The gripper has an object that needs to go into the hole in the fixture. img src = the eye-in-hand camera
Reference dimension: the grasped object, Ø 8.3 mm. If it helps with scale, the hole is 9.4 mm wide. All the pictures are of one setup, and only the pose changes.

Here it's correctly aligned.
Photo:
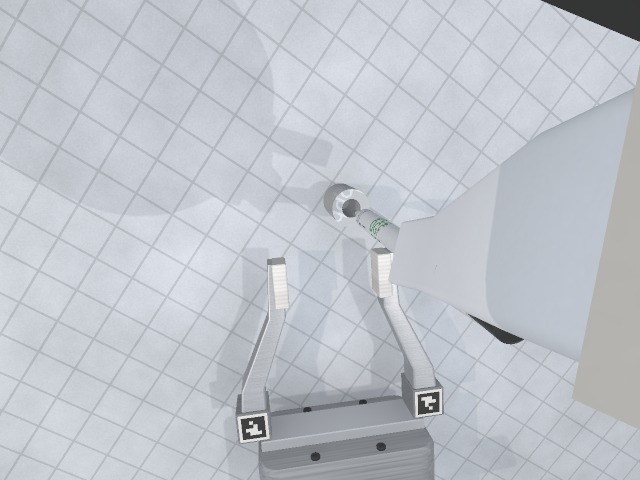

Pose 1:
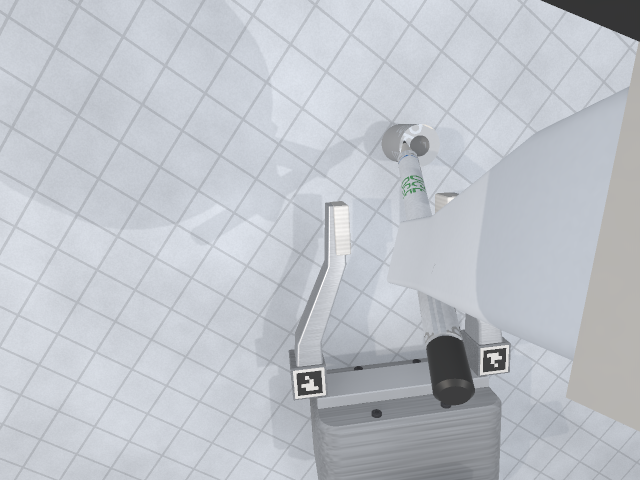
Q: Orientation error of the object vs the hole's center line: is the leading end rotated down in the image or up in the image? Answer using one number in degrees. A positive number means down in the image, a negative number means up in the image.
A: -21.5
